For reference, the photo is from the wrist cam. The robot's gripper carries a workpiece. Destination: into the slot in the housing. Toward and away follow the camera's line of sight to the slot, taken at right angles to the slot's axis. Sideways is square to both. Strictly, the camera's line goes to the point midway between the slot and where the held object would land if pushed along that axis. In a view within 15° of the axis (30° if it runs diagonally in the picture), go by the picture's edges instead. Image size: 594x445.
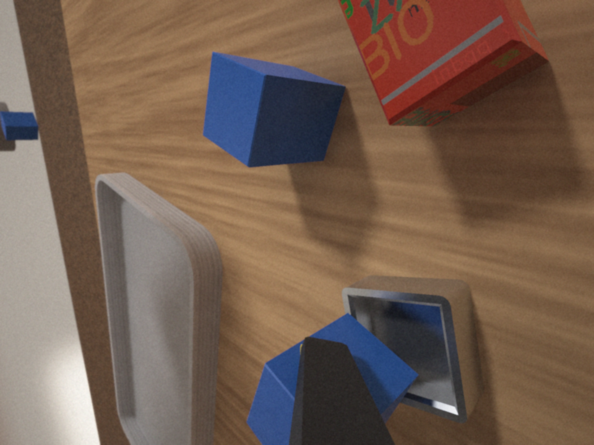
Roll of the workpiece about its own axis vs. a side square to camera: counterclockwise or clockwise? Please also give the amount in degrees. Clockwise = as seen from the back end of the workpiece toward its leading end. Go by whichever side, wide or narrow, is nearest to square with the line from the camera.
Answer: 13.5° counterclockwise
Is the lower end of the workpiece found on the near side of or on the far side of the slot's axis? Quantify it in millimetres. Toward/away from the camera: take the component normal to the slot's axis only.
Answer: 8 mm to the far side
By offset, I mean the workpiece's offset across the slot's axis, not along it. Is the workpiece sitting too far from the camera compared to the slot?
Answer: Yes
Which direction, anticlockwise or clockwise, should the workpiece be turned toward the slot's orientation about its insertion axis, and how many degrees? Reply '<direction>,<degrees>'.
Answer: anticlockwise,35.4
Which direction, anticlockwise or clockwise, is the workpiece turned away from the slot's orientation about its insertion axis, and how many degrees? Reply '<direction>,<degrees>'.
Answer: clockwise,35.4
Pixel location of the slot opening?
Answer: (397, 348)
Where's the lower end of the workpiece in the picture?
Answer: (366, 368)
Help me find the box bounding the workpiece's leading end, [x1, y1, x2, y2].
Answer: [325, 312, 419, 425]
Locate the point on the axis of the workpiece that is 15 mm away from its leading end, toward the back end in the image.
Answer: (312, 413)
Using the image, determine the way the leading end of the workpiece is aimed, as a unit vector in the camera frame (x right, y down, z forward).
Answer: [0.70, -0.19, 0.69]
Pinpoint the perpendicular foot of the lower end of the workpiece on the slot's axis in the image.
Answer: (393, 352)
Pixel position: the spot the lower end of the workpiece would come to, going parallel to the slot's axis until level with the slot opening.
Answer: (370, 364)
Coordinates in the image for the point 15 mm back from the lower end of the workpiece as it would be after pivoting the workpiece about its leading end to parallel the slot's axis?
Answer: (313, 413)
